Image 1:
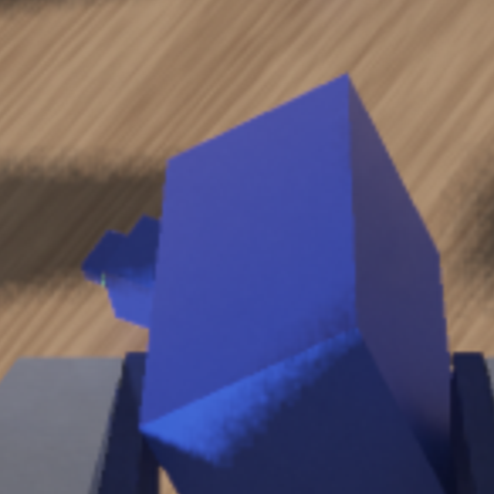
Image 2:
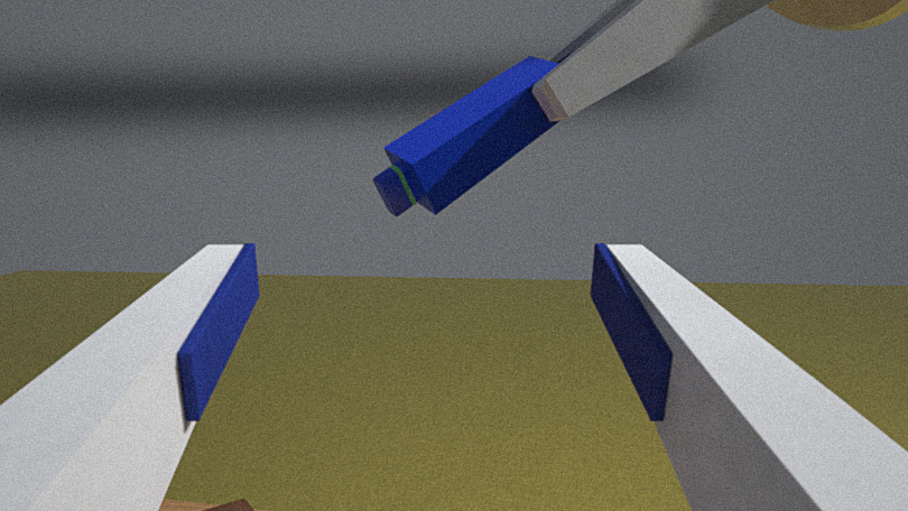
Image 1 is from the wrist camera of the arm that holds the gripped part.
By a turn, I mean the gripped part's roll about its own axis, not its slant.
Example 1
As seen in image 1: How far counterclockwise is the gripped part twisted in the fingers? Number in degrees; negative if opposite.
27
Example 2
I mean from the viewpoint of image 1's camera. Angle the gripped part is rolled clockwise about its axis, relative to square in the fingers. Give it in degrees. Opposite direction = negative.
-27
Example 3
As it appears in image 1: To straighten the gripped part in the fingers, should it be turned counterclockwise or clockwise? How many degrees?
Clockwise, 27°
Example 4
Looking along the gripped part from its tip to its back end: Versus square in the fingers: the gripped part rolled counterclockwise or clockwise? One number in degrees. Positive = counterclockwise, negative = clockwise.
-27
